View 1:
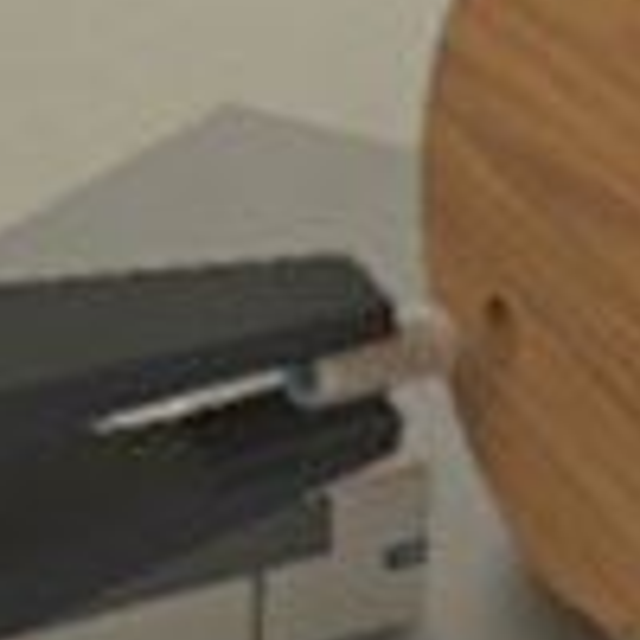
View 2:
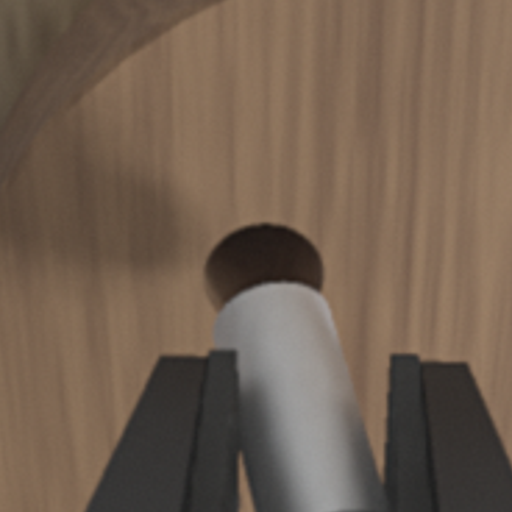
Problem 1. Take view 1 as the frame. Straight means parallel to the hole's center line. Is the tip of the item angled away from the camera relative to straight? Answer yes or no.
yes
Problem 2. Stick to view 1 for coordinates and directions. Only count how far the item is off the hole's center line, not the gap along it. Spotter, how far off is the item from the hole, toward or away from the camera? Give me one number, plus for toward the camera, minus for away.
-0.7 mm
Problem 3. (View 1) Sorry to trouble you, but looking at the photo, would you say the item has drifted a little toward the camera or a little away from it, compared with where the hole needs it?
away
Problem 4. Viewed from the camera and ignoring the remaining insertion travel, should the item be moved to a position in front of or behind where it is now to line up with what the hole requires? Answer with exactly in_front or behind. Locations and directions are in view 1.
in_front
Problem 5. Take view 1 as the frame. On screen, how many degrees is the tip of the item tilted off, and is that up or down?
2.4°, up
